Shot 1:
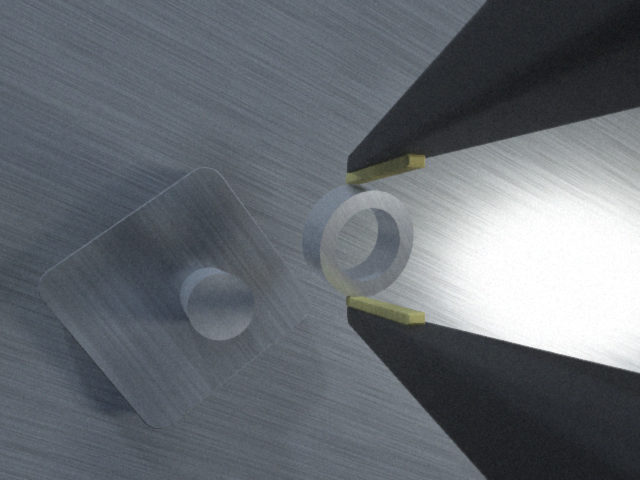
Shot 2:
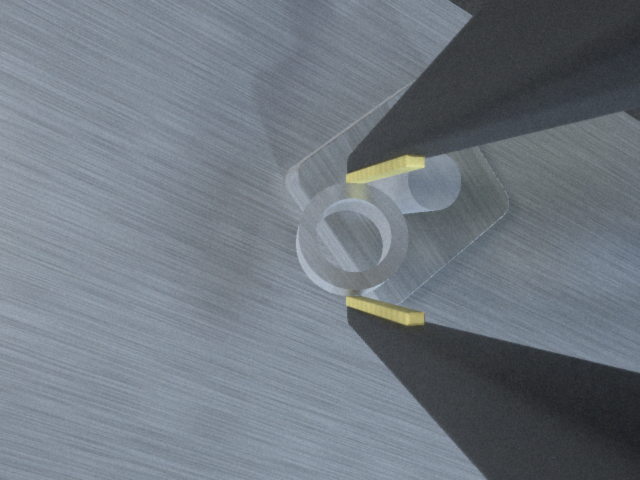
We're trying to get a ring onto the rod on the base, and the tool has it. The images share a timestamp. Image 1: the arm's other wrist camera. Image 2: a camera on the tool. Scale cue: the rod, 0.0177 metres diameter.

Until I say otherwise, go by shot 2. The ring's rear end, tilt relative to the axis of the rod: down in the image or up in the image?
Up
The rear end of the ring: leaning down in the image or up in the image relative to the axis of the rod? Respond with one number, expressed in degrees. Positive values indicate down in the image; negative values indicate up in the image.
-16
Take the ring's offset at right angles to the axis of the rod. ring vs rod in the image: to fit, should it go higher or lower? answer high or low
high
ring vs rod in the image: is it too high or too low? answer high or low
low
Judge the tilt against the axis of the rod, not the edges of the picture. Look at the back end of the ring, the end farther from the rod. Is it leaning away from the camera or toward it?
Toward it
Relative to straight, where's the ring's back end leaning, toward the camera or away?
It's leaning toward the camera.
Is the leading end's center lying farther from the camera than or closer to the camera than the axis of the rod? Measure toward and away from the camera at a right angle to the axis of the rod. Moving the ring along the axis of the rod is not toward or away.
Closer
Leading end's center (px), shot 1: [348, 235]
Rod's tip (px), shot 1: [221, 306]
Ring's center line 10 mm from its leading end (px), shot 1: [368, 245]
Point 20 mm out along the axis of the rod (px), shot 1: [232, 316]
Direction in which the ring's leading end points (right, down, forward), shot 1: [-0.46, -0.25, 0.85]
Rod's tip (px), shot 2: [435, 180]
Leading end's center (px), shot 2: [347, 244]
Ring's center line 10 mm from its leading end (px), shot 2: [353, 234]
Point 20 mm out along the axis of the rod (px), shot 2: [472, 173]
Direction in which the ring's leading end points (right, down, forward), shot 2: [-0.10, 0.25, 0.96]
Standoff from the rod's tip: 11 mm
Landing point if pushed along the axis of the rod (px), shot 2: [334, 244]
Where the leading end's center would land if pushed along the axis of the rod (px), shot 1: [334, 235]
